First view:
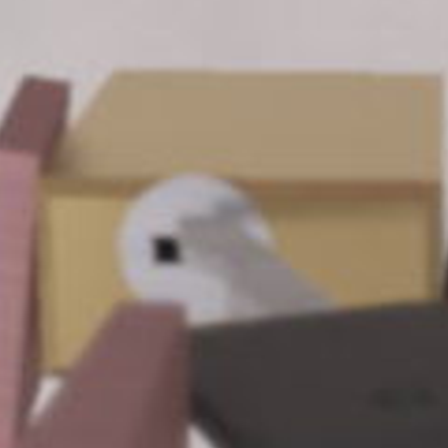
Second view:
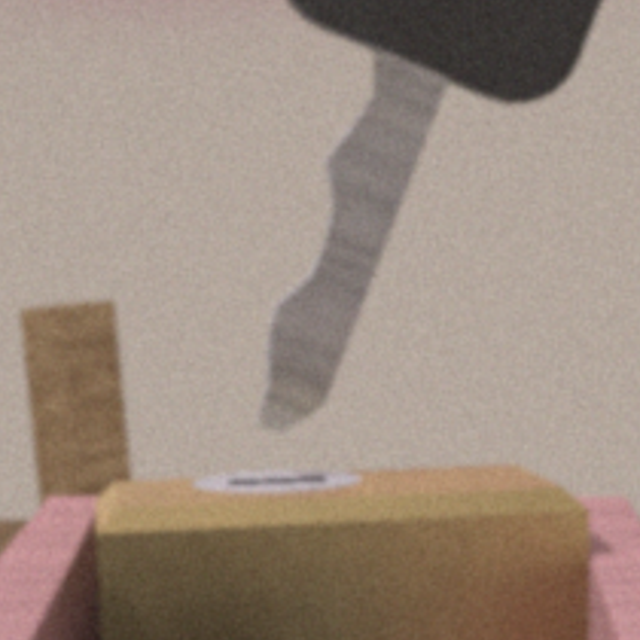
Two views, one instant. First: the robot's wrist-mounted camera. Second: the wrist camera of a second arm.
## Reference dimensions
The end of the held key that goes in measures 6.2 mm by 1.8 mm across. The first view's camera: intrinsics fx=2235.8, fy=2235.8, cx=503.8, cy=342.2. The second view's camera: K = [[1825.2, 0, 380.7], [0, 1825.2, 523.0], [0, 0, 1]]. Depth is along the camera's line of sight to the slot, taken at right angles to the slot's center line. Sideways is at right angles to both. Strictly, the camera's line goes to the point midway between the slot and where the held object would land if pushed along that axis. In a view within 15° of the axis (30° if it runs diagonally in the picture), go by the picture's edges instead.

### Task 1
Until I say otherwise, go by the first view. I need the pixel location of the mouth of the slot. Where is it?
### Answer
(195, 250)
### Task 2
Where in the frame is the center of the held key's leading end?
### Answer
(187, 226)
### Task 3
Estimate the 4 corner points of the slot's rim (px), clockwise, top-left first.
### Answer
(151, 234), (238, 235), (239, 265), (152, 264)
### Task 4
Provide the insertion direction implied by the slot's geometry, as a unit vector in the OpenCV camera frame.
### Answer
[-0.03, -0.31, 0.95]
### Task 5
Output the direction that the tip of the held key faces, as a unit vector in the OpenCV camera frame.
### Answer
[-0.41, -0.30, 0.86]
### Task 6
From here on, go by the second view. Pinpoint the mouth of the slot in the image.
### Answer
(277, 481)
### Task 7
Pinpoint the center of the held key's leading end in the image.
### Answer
(268, 427)
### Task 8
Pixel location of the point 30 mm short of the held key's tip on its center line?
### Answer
(417, 37)
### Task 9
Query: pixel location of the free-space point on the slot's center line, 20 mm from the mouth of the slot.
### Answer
(267, 199)
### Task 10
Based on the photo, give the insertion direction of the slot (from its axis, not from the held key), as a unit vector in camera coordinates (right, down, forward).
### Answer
[0.03, 0.99, 0.15]
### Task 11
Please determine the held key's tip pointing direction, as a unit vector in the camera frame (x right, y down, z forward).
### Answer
[-0.36, 0.93, 0.10]
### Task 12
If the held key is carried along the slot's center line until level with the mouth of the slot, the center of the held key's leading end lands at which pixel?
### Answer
(270, 476)
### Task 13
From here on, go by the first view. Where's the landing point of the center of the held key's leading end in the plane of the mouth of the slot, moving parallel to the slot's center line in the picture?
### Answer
(192, 214)
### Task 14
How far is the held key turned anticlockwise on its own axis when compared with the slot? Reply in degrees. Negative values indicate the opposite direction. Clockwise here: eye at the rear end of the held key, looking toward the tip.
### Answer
0
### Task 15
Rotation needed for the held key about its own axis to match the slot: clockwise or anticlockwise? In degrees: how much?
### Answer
0°
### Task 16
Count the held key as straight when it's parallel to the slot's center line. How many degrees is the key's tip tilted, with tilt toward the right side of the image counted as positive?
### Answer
-21°
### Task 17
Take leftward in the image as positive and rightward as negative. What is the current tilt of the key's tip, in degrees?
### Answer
21°
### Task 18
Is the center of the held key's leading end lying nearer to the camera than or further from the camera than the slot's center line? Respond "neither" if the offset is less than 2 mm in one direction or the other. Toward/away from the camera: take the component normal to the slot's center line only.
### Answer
Nearer
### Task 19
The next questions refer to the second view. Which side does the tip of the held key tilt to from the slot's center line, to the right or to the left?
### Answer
Left
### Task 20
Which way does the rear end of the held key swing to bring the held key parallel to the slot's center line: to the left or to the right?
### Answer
Left
